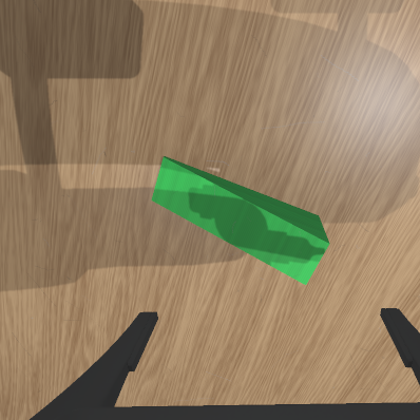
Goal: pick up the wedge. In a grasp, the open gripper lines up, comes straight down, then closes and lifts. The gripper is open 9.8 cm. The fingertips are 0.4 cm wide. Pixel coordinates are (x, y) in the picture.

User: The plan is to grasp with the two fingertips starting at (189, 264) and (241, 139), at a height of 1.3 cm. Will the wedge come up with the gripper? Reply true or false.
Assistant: true
